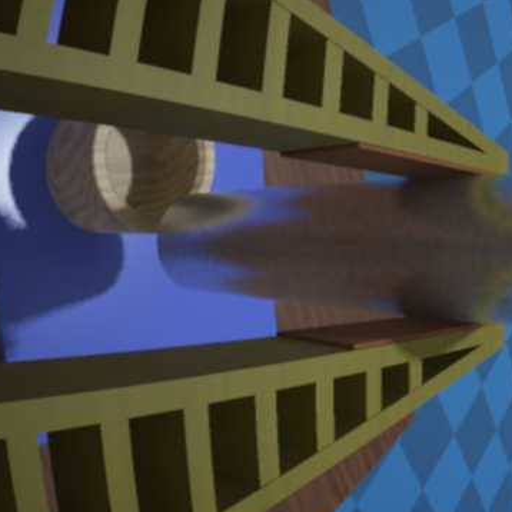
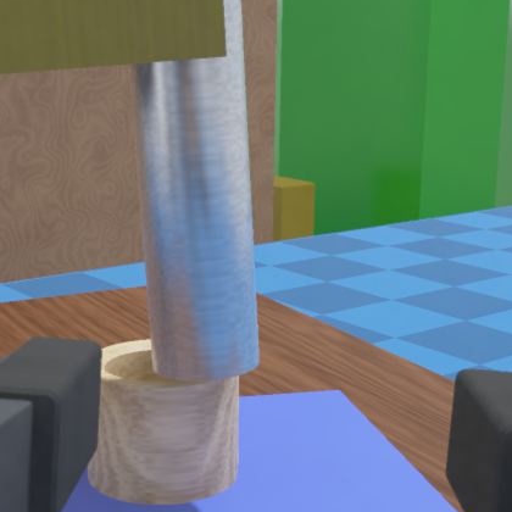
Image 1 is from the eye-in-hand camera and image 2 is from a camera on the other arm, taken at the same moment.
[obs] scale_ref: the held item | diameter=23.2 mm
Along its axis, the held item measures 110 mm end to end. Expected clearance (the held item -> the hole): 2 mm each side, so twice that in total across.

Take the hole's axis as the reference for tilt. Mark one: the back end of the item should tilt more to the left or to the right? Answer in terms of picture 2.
right
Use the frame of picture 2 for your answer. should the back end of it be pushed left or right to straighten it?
right
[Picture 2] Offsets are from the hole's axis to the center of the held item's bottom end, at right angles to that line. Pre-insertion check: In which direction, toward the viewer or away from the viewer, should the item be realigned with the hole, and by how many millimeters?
Away from the viewer, 19.4 mm
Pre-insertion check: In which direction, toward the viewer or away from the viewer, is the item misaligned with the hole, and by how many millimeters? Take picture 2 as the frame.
Toward the viewer, 19.4 mm
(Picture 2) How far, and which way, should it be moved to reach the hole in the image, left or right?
9.9 mm left
